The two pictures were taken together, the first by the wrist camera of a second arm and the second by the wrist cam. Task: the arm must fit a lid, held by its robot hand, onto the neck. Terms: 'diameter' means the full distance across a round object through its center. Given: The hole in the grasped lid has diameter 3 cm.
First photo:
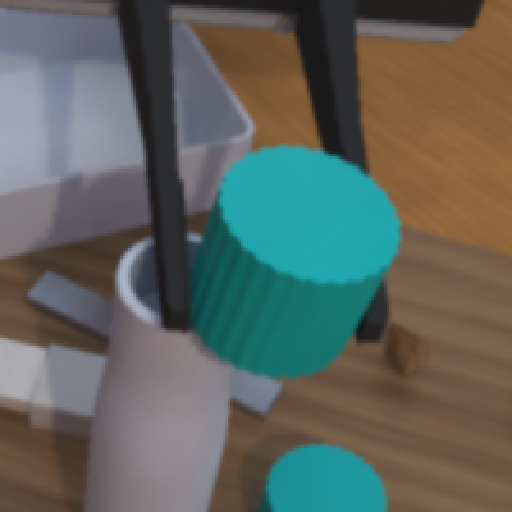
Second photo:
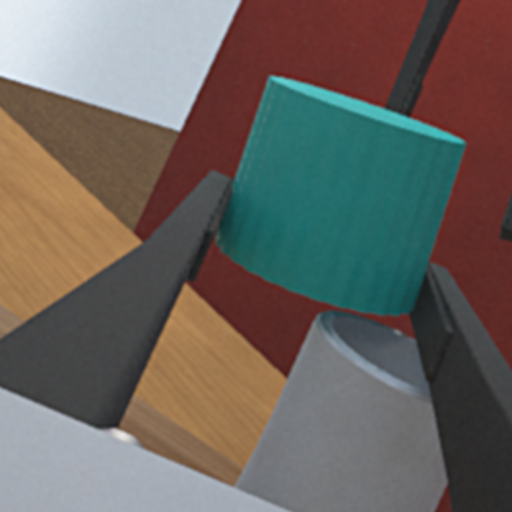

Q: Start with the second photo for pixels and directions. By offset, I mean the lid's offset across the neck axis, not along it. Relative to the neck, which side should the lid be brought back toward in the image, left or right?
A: Right

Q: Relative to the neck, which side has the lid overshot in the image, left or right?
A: Left

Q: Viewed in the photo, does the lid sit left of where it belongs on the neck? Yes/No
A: Yes

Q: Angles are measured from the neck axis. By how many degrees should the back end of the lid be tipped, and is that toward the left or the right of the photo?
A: 6°, toward the right.

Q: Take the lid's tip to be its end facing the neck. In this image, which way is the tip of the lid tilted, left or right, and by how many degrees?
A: Right, 6 degrees

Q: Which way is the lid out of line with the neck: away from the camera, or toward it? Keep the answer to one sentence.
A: It is out of line away from the camera.

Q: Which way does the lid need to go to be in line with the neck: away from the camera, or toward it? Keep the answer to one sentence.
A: It needs to go toward the camera.

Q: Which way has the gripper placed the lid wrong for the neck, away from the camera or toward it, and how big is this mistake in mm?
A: Away from the camera, 8.5 mm.
